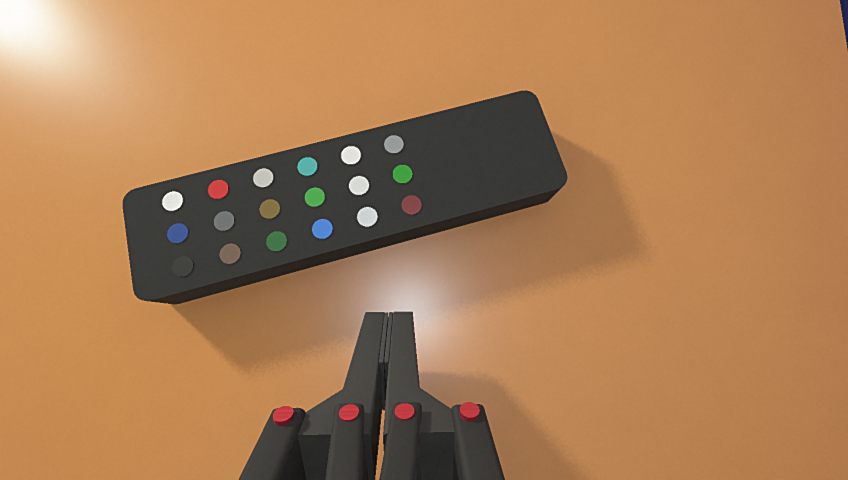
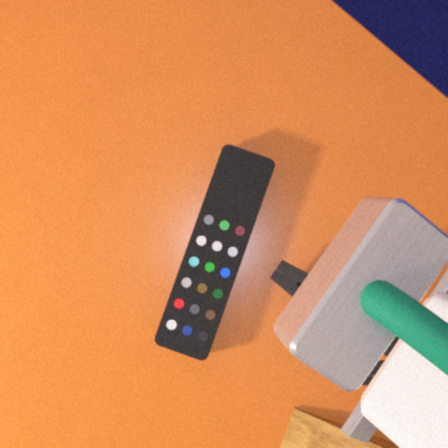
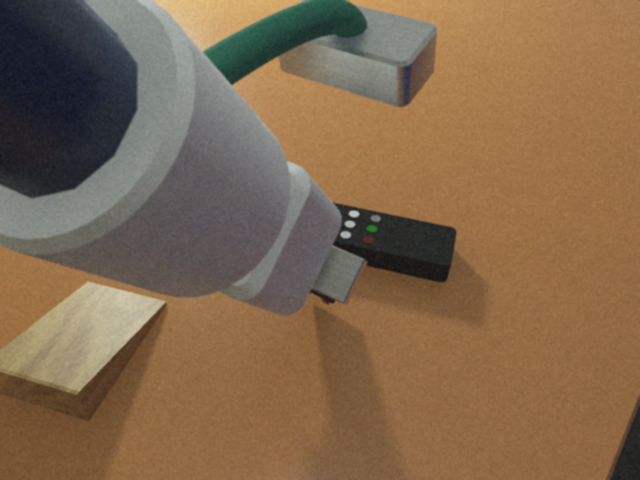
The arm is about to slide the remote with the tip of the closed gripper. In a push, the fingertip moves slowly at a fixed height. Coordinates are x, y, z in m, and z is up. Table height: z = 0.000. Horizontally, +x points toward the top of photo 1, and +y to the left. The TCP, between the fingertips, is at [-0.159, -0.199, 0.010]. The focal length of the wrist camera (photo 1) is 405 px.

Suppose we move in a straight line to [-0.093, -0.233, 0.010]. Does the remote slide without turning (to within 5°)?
No

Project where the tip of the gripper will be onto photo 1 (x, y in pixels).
[484, 156]

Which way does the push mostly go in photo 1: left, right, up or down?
up

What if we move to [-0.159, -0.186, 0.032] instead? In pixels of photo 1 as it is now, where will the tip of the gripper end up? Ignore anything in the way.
[339, 334]

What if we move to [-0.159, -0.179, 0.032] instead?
[318, 334]

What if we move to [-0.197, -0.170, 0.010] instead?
[297, 454]

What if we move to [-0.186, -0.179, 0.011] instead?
[328, 419]
